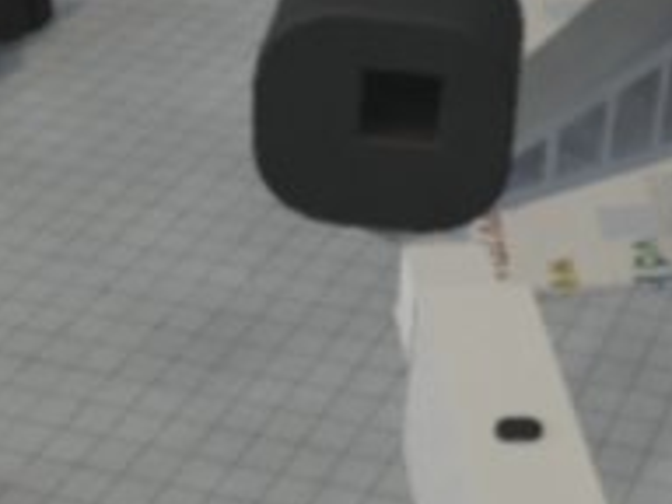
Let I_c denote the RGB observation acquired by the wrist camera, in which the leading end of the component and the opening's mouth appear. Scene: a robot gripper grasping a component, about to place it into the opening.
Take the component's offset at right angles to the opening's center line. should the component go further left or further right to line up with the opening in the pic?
further left
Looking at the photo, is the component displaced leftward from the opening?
No
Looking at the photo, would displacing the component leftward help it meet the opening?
Yes
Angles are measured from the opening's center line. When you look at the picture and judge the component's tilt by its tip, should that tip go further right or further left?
The tip should go further right.
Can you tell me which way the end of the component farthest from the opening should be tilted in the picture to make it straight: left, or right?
Left
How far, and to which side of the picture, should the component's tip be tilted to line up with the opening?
14° to the right
